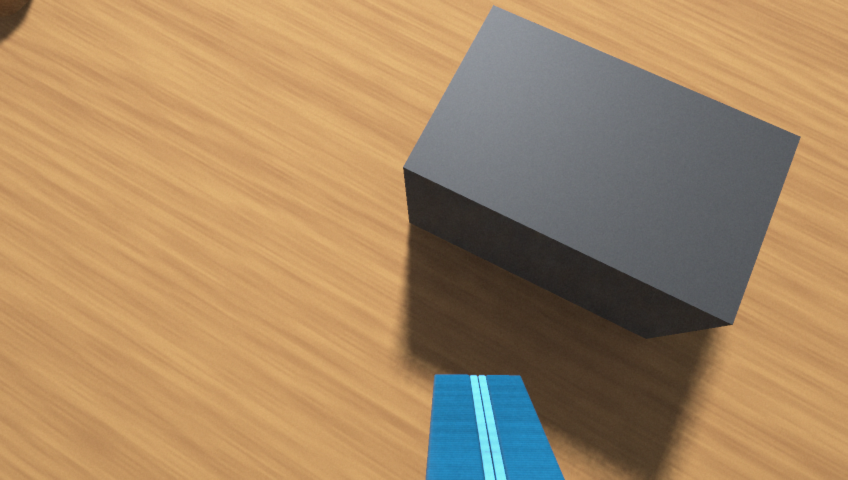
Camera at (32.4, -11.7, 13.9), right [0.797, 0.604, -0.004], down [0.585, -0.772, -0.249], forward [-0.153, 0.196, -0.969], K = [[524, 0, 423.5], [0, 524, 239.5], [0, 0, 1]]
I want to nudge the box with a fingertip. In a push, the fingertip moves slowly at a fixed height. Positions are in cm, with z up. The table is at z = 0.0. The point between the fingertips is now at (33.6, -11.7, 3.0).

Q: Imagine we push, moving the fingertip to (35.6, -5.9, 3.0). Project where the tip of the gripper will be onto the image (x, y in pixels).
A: (710, 243)

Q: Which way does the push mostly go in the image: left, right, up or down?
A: right

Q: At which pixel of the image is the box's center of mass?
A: (576, 186)

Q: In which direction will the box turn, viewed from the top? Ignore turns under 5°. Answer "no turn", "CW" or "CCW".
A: CCW

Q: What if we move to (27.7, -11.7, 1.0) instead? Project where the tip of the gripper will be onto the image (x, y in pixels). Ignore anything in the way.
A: (278, 258)

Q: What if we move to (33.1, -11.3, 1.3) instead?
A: (461, 380)

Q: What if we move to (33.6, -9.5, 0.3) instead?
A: (517, 333)

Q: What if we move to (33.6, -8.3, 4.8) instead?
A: (598, 258)
